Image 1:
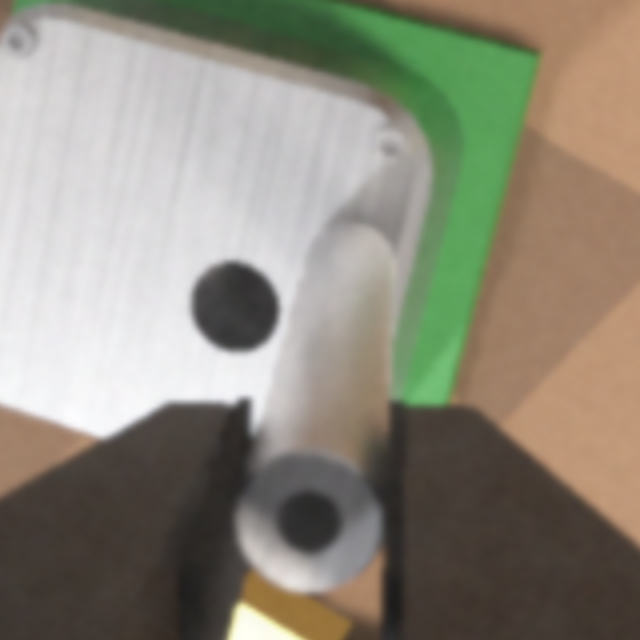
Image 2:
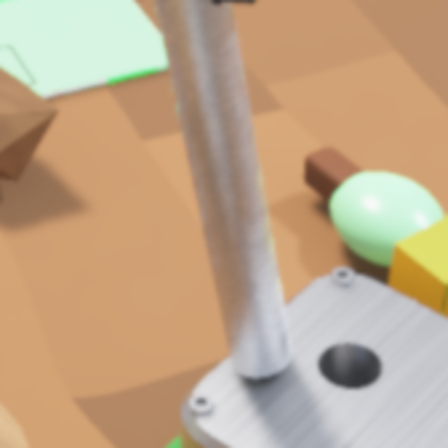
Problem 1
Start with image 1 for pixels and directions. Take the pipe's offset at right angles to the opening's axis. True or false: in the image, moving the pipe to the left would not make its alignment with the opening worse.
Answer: True
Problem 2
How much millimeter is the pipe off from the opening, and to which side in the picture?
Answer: 14.6 mm to the right
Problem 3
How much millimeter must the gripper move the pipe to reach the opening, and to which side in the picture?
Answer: 14.6 mm to the left
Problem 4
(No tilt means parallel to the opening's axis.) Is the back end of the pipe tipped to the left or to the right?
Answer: right
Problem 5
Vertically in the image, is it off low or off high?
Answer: High
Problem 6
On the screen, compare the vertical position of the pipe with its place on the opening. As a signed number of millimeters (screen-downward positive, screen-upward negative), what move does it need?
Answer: +6.2 mm
